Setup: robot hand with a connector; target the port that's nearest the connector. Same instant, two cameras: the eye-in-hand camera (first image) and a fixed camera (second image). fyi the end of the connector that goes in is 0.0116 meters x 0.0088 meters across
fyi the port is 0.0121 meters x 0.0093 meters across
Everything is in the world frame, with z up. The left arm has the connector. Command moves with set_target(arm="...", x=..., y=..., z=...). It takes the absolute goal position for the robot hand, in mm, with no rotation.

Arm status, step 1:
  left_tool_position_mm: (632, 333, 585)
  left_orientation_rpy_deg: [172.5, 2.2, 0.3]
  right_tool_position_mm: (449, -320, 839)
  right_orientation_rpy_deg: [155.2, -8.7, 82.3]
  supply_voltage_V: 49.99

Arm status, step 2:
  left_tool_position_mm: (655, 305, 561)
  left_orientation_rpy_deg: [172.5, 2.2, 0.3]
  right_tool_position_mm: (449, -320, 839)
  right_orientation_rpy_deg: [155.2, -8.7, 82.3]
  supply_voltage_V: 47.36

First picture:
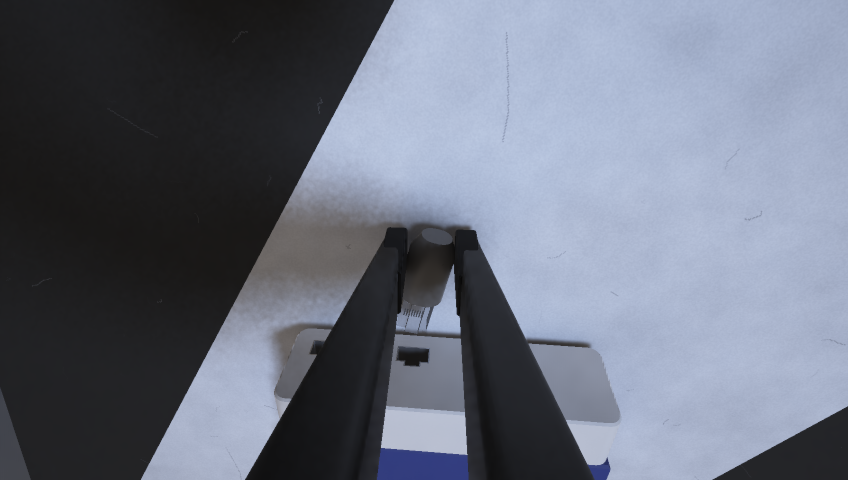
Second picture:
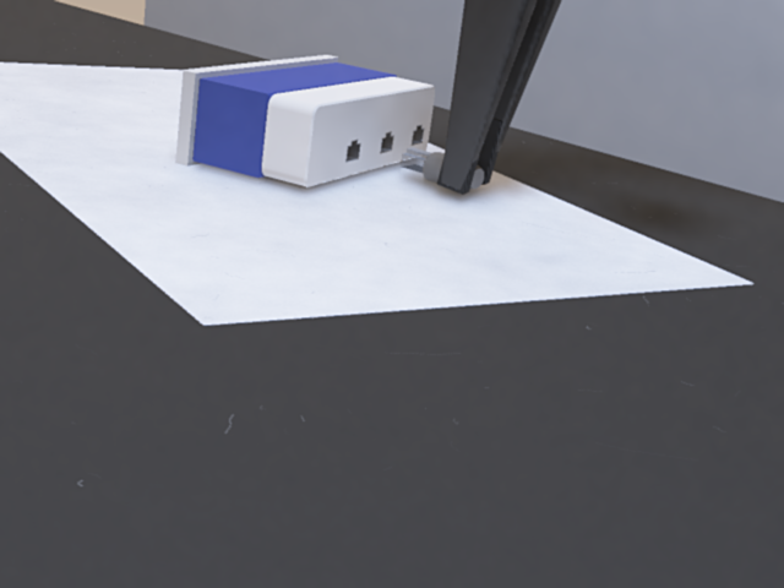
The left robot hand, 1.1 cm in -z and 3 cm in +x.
set_target(arm="left", x=685, y=305, z=550)
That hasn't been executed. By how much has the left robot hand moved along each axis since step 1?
(23, -28, -24)
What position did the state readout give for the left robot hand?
(655, 305, 561)
